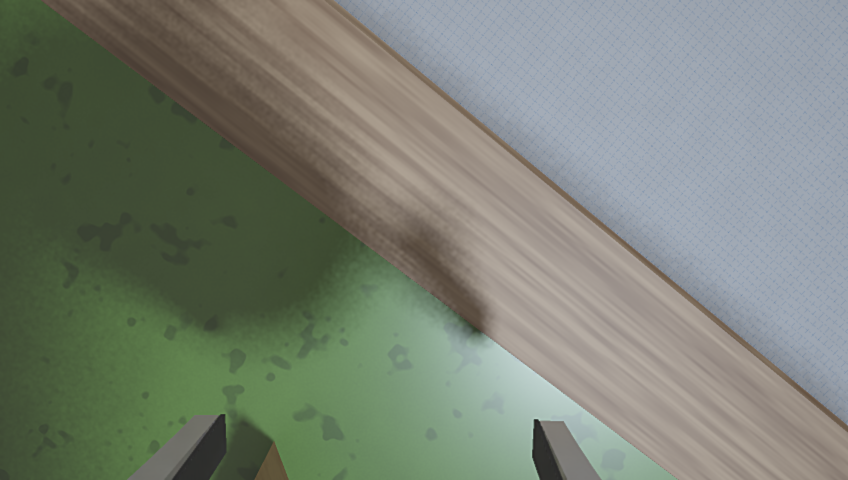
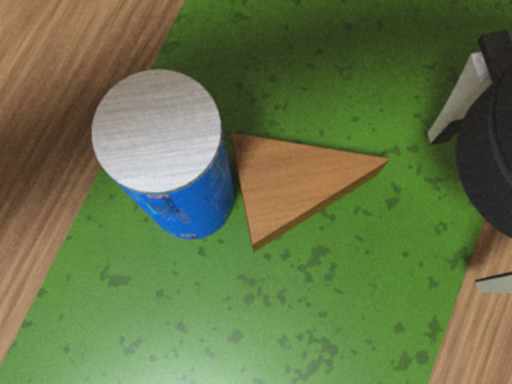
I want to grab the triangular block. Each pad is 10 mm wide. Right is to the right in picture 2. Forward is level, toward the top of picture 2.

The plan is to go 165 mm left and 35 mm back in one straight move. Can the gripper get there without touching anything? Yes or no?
No
